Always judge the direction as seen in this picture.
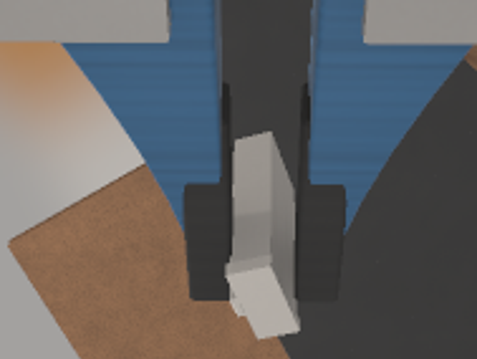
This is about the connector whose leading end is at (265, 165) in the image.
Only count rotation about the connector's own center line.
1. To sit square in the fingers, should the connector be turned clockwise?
Yes
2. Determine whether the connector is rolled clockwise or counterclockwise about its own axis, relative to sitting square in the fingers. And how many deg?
Counterclockwise, 18 degrees
